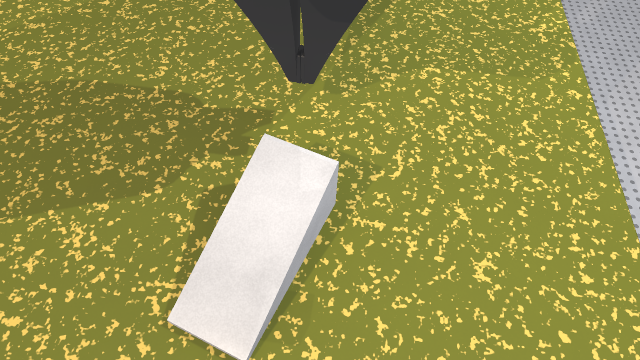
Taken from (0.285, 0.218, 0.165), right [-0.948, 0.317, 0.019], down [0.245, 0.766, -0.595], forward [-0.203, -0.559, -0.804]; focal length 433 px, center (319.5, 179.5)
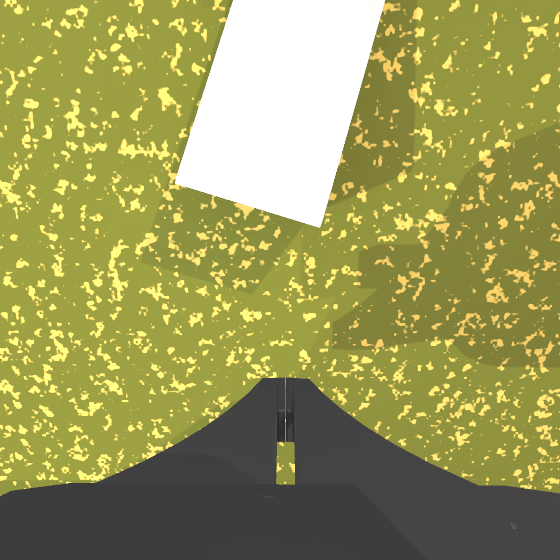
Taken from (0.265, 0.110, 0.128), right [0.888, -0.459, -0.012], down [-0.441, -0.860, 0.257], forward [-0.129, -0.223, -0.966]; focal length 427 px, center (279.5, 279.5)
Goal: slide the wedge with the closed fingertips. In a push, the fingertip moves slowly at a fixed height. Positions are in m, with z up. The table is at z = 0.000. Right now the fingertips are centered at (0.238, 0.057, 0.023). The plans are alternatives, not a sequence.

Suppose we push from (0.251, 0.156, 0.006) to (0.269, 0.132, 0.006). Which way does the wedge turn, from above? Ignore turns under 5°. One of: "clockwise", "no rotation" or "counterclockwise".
no rotation

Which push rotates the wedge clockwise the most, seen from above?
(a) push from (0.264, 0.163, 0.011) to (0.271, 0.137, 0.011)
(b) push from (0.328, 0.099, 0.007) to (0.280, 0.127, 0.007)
(a)
